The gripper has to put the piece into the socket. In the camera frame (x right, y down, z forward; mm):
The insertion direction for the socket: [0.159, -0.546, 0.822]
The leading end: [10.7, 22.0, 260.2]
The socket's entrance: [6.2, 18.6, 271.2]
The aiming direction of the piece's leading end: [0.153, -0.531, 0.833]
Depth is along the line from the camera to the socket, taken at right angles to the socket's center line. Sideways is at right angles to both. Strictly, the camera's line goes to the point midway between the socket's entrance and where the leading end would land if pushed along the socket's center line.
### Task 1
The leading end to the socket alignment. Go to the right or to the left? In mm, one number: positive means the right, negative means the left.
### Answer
-6
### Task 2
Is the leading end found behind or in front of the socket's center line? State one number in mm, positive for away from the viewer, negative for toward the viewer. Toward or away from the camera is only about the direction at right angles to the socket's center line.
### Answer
-4
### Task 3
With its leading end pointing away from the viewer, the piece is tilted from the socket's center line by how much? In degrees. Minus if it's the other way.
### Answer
1
